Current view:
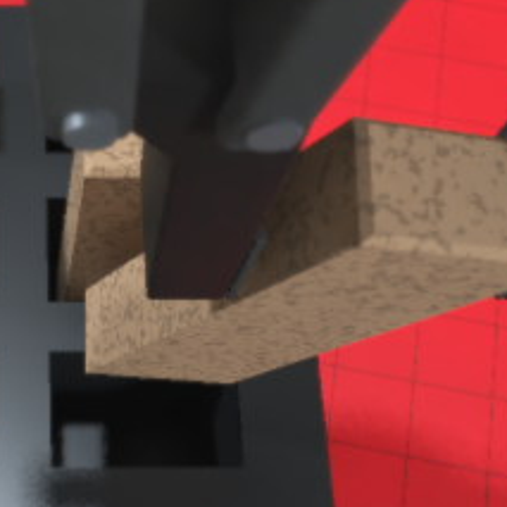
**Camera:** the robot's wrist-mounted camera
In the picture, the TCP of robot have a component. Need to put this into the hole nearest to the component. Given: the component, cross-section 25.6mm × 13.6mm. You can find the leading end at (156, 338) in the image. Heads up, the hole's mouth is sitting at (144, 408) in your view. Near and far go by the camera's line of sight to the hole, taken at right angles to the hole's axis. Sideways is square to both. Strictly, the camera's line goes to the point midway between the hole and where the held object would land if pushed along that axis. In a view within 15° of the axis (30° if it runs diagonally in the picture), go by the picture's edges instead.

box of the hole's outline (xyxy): [48, 351, 244, 467]
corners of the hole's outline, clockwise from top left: (48, 351), (235, 351), (244, 467), (51, 467)
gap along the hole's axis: 13.2 mm
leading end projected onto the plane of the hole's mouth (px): (146, 364)
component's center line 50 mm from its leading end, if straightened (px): (209, 201)

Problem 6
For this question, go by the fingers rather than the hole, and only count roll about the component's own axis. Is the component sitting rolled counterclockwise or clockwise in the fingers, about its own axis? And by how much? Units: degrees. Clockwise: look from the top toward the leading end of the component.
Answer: clockwise, 1.2°

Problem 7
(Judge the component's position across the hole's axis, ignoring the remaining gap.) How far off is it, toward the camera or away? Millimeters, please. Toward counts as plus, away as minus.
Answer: -7.6 mm

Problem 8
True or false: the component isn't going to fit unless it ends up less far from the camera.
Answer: True

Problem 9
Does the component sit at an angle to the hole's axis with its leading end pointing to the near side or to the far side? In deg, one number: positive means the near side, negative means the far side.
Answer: -1.0

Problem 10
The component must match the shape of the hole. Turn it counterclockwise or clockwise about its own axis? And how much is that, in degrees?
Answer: 0.0°

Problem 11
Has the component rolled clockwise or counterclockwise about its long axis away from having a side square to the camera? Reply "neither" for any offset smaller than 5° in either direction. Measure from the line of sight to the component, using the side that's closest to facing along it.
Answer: clockwise
